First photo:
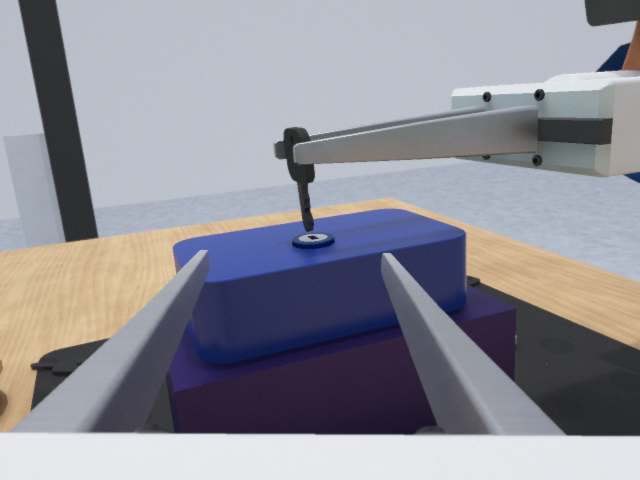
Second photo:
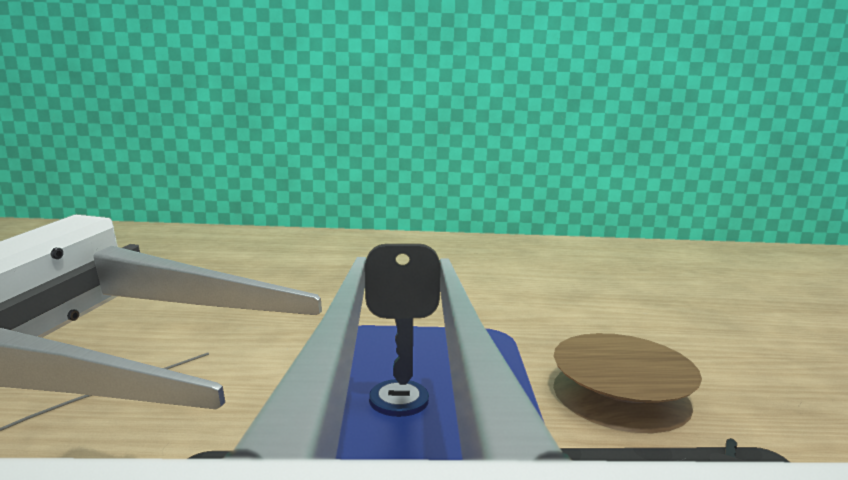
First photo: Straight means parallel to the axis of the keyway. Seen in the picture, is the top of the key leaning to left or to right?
left
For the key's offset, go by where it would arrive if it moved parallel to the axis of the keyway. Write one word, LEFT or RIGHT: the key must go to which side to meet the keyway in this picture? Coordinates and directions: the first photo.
RIGHT
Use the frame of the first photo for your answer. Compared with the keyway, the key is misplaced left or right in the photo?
Left
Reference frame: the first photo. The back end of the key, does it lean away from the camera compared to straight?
No
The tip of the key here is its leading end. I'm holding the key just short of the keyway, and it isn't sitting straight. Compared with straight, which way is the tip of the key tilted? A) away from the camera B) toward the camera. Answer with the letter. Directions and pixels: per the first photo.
A
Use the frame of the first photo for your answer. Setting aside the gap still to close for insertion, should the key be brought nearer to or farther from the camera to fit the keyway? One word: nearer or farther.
nearer
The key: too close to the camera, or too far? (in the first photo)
Too far
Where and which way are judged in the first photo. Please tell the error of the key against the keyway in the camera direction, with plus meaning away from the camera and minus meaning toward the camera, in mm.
+0.7 mm
